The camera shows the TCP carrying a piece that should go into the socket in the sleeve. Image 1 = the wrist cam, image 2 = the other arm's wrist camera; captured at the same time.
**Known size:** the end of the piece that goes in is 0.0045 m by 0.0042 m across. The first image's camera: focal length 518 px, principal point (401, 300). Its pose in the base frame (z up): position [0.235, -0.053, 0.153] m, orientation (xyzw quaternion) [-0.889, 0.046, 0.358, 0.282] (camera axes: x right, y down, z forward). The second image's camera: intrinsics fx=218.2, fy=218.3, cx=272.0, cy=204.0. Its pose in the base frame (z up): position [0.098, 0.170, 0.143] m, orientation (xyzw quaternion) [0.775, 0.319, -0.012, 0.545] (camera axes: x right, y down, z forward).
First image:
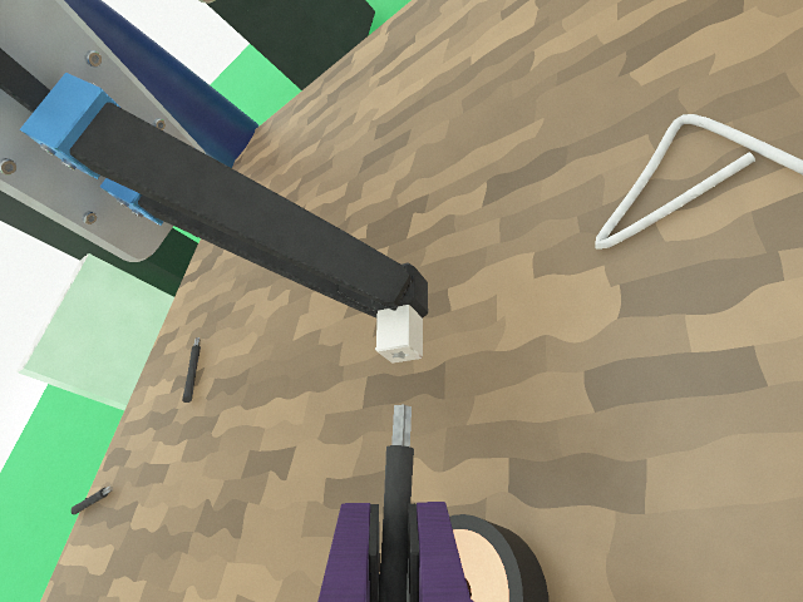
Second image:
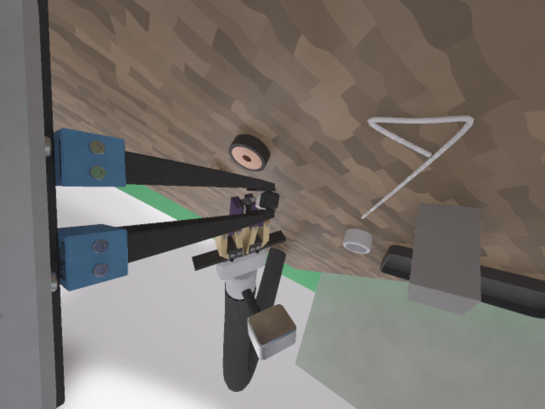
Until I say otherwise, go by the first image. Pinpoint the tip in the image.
(402, 406)
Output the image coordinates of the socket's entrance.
(399, 355)
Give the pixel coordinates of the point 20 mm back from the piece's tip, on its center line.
(398, 490)
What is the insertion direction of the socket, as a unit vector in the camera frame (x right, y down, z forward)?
[0.01, -0.89, 0.46]
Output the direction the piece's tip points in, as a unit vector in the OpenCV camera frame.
[0.05, -0.90, 0.43]
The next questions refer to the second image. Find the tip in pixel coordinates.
(256, 198)
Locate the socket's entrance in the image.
(261, 202)
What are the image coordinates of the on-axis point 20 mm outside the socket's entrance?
(253, 204)
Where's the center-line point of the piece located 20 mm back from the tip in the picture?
(248, 200)
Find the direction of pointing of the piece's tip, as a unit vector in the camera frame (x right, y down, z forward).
[0.45, -0.07, -0.89]
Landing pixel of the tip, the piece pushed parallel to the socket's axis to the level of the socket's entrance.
(260, 197)
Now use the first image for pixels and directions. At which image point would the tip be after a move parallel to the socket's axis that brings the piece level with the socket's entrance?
(402, 361)
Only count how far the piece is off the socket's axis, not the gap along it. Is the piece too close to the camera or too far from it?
Too far
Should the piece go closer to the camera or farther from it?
Closer
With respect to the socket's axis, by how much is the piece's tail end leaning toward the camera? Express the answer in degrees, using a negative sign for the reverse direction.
-2
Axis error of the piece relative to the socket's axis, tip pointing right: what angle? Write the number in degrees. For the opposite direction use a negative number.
2
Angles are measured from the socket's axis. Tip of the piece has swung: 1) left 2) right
2
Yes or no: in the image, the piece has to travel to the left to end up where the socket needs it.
Yes
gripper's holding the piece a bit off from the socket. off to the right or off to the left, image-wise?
to the right
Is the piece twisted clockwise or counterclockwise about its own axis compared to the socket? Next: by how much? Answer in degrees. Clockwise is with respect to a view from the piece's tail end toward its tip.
Hard to tell from this view: somewhere between 5 deg clockwise and 28 deg counterclockwise. A closer look or another angle would help.
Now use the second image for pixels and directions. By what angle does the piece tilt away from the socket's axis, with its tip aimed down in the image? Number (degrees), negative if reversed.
2
